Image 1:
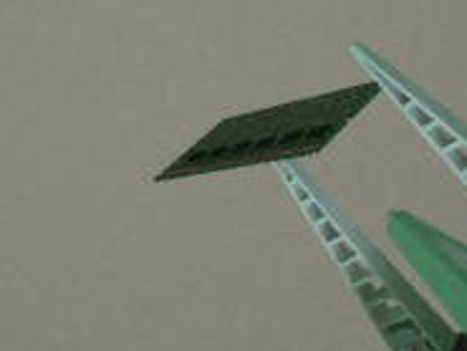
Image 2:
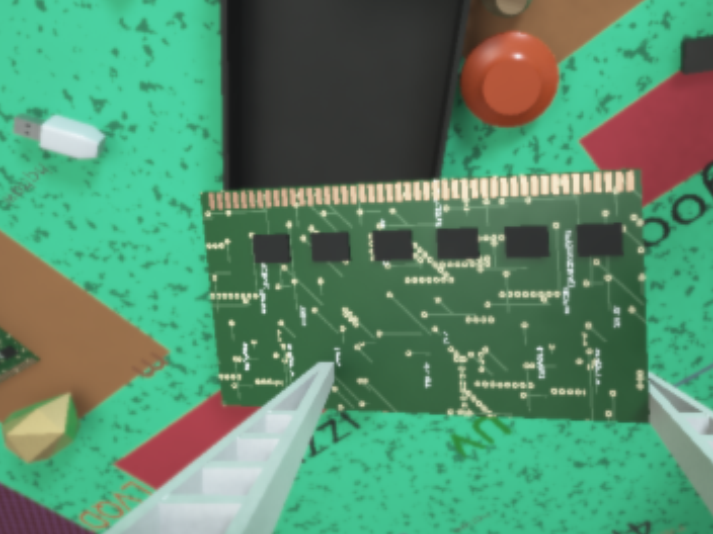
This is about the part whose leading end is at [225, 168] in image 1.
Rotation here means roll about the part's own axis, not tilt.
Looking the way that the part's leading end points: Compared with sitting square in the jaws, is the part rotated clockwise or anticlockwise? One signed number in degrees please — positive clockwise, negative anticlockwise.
-16

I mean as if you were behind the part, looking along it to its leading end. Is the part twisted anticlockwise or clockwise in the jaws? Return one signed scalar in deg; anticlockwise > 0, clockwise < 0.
16

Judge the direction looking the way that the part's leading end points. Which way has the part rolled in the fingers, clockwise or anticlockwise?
anticlockwise

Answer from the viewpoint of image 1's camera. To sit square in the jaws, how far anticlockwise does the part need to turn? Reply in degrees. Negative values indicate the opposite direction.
16
